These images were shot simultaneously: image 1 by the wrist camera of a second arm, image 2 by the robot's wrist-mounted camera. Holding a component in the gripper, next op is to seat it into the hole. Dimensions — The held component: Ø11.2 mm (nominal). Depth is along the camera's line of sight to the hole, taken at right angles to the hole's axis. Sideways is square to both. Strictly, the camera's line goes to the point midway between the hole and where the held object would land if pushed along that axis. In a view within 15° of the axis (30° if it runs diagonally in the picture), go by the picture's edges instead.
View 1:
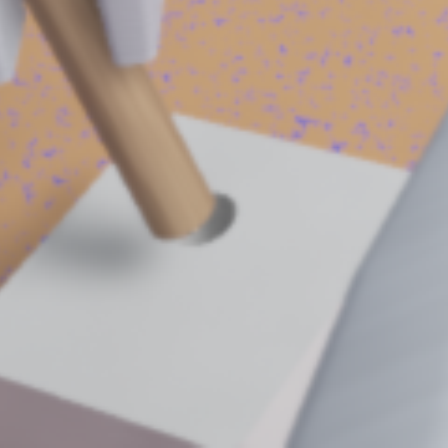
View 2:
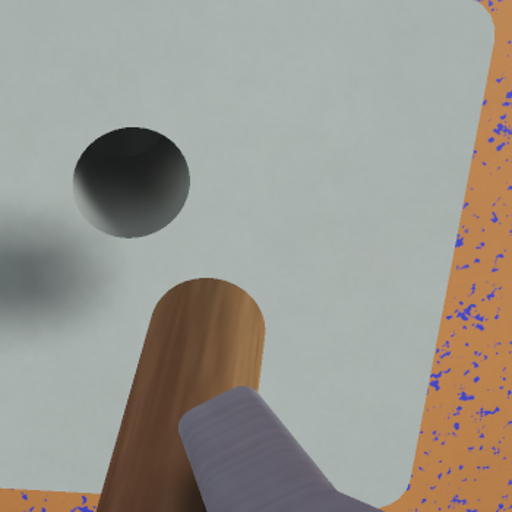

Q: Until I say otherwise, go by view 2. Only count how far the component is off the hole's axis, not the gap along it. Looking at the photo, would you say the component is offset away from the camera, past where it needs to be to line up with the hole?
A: Yes
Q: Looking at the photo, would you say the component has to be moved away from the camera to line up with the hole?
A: No
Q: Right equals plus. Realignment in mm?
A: -5 mm
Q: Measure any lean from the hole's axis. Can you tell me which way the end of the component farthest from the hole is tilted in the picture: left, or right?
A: Left
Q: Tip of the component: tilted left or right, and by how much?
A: Right by 9.7°
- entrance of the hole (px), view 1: [202, 219]
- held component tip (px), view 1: [184, 217]
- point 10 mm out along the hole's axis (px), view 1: [187, 176]
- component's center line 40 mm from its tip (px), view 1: [82, 26]
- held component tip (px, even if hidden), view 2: [207, 327]
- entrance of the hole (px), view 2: [130, 183]
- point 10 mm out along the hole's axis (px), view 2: [135, 217]
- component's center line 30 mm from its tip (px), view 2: [176, 479]
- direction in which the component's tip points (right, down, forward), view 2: [0.26, -0.45, 0.86]
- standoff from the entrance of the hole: 13 mm
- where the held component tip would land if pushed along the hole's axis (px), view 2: [196, 276]
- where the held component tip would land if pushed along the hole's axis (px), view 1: [204, 274]
